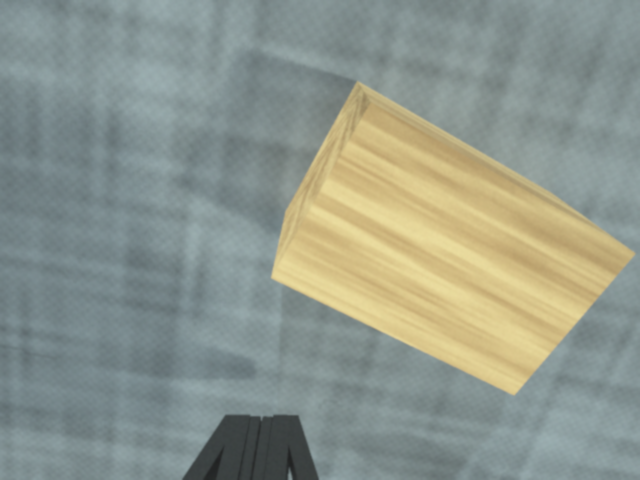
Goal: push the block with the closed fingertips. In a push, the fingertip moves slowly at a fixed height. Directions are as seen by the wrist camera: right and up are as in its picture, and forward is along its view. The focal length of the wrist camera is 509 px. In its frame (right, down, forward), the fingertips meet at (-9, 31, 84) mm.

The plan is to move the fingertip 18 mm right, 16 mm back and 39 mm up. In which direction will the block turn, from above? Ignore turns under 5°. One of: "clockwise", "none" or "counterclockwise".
clockwise
